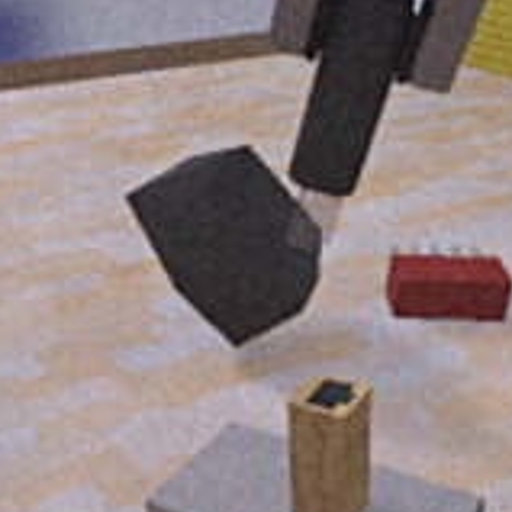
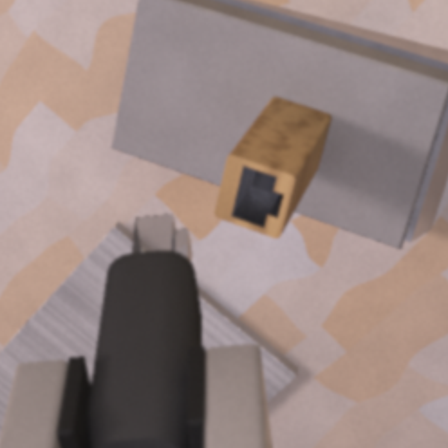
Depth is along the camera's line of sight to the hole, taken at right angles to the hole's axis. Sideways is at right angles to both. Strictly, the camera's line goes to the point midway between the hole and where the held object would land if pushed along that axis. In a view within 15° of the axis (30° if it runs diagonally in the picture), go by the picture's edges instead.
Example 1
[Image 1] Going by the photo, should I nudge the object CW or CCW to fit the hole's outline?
Nudge it 18° CW.
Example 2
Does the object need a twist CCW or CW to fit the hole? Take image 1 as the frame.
It needs an 18° twist CW.
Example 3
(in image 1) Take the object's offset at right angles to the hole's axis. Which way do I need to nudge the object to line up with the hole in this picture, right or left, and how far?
Right, 4.7 mm
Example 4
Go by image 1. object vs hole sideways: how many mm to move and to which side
4.7 mm, right
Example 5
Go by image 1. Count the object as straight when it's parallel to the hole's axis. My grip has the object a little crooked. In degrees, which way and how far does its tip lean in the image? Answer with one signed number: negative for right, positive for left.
16°
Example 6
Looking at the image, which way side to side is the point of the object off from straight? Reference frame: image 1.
Left
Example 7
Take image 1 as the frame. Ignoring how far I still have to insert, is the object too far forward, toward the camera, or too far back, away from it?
It's too far back.
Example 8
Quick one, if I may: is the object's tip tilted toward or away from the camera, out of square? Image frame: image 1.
Away
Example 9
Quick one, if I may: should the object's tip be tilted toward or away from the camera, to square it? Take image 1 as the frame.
Toward
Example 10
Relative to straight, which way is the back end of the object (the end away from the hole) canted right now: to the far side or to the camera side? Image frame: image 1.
Camera side
